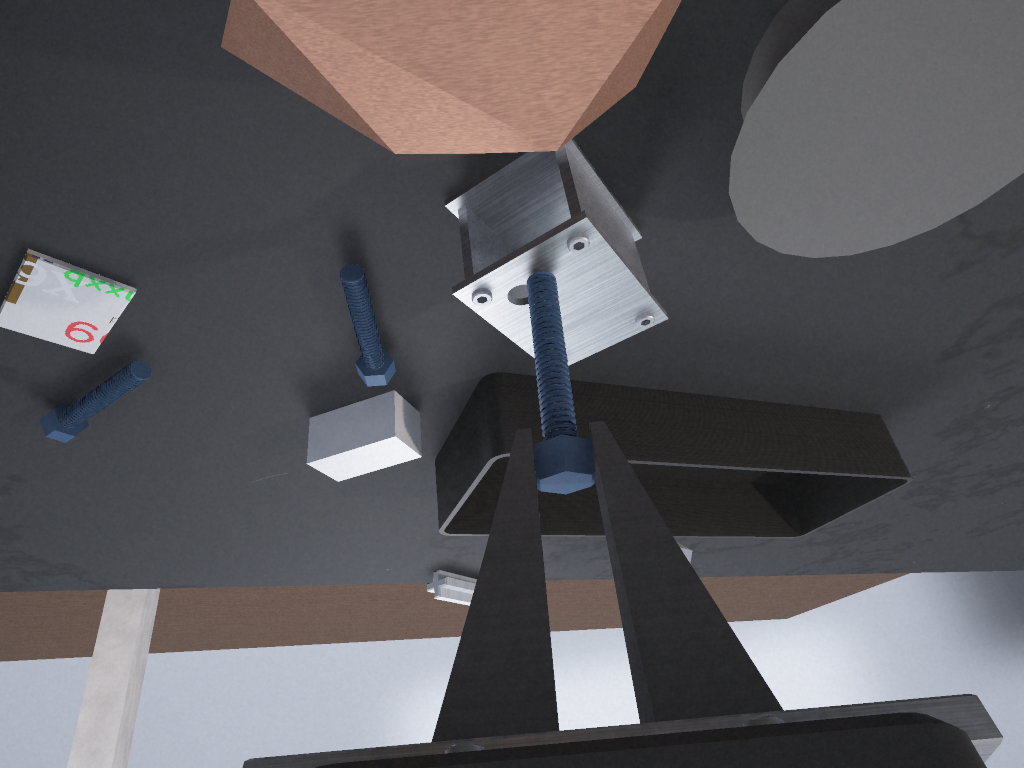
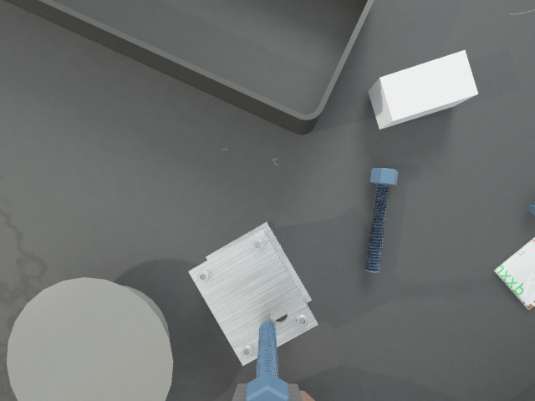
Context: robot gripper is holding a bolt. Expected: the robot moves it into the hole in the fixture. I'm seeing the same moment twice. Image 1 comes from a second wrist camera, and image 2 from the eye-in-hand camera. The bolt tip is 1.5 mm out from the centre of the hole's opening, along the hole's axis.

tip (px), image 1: x=541, y=280
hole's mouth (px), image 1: x=522, y=295
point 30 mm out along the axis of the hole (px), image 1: x=538, y=388
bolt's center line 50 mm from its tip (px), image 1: x=562, y=454
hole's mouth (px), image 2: x=278, y=314
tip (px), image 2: x=267, y=329
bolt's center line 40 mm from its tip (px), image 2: x=267, y=378
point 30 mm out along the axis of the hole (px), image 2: x=277, y=345
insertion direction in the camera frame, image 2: [0.05, -0.03, 1.00]
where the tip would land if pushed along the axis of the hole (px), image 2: x=267, y=328
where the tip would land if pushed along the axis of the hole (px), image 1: x=540, y=276
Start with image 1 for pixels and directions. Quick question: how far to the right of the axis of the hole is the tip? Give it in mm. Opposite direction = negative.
5.5
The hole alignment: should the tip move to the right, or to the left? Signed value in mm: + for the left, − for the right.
5.5
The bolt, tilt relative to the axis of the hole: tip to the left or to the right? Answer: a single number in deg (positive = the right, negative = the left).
3
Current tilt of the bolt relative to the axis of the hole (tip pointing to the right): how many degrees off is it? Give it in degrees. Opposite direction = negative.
3
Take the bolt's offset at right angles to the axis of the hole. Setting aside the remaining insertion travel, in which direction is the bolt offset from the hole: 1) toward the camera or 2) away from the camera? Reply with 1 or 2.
1
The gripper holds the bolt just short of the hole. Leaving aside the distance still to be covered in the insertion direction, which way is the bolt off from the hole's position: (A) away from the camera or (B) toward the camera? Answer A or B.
B
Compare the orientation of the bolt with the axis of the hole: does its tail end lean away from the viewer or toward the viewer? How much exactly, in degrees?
0°
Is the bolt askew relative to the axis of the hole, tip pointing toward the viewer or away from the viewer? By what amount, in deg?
0°
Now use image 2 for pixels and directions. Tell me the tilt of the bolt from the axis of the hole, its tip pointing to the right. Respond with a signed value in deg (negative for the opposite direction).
-3
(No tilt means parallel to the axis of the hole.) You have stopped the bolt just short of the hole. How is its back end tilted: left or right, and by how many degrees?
Right, 3°
